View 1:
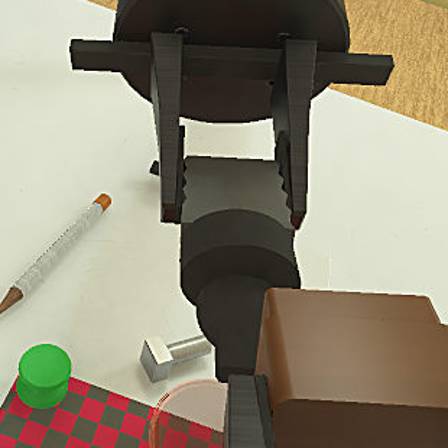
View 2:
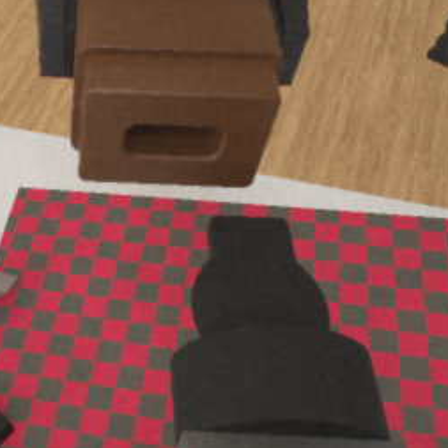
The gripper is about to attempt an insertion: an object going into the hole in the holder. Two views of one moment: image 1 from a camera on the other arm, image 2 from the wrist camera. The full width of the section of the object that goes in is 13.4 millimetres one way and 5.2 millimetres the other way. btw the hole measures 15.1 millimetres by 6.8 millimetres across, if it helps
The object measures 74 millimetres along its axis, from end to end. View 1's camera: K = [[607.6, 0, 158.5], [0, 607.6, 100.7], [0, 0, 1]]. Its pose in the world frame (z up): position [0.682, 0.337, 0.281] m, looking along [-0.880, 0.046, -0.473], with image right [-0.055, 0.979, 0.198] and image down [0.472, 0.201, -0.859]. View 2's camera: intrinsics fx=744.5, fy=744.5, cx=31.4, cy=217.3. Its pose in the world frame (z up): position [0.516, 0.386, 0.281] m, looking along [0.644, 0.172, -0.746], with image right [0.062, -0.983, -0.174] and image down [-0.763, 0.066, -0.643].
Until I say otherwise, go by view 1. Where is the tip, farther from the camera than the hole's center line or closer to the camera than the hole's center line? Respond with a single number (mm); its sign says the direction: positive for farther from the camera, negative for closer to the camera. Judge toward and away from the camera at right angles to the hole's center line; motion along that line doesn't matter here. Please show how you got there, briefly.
View 1: tip at [249, 376], hole at [338, 332]
View 2: tip at [246, 225], hole at [173, 143]
Let g be the gap along the axis, d the offset away from view 1's camera, and s the offset to the right in view 1
s ≈ -18.3 mm
In view 1 it looks -4.8 mm out along the axis: 0.74 g - 0.66 d - 0.07 s = -4.8
In view 2 it looks 15.3 mm out along the axis: 0.72 g + 0.62 d - 0.3 s = 15.3
Solving: g = 2.9 mm, d = 12.5 mm
So: 12.5
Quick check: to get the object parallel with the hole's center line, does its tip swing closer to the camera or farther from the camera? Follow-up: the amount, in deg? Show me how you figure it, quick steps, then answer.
Tip at [249, 376]
50 mm back along its center line: [234, 222]
If it were straight, that would be at [234, 222]
The difference has a component of 0.0 px farther from the camera
At about 2.95 px/mm, that's 0.0 / 2.95 = 0.0 mm
Its back end leans asin(0.0 / 50) = 0° that way
So: 0°
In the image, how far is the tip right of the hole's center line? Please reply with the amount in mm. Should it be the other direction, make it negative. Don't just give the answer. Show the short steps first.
Tip at [249, 376], hole at [338, 332]
Gap along the axis ≈ 2.9 mm
Pushed straight in, it lands at [250, 388]
Its miss has a component of 96.9 px left
Scale that way ≈ 5.29 px/mm
Offset = 96.9 / 5.29 = 18.3 mm
So: -18.3
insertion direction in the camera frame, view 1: [-0.05, 0.44, -0.90]
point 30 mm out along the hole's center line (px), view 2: [187, 306]
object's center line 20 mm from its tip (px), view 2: [262, 327]
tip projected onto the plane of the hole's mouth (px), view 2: [244, 212]
